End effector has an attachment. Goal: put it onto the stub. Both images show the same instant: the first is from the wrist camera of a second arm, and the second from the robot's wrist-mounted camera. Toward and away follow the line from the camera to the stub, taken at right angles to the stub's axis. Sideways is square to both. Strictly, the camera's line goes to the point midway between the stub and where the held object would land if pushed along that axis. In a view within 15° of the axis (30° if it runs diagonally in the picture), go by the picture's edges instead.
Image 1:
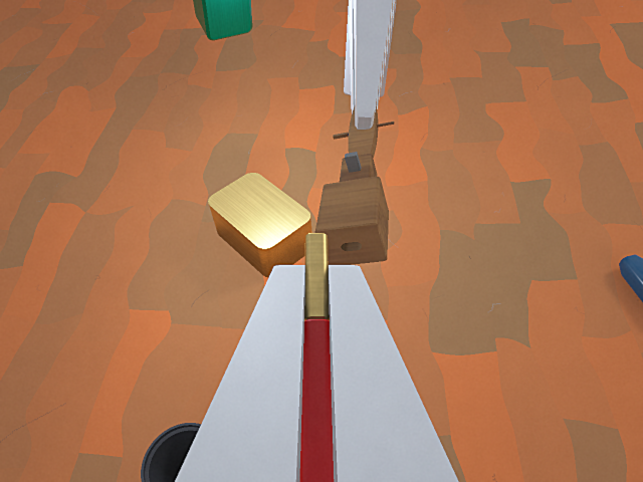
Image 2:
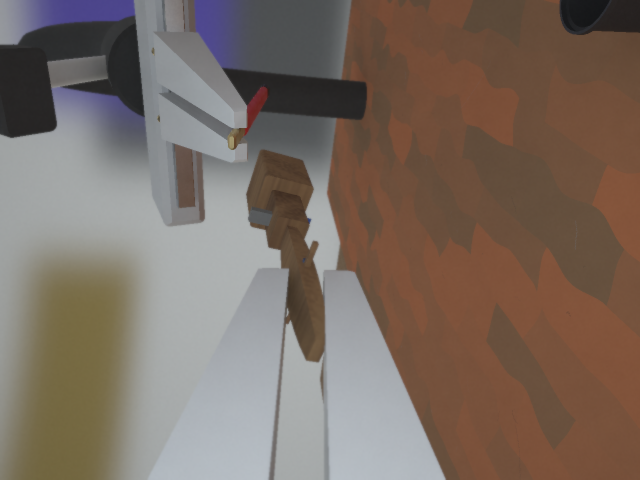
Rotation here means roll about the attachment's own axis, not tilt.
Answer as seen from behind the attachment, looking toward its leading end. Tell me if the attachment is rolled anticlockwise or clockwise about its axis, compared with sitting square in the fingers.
Clockwise
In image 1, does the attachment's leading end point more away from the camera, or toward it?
Toward
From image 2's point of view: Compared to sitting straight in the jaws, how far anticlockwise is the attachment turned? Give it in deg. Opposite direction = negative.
-17.7
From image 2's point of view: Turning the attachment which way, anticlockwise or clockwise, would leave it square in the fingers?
Anticlockwise
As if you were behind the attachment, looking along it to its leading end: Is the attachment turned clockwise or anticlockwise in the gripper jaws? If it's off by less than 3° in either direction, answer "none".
Clockwise
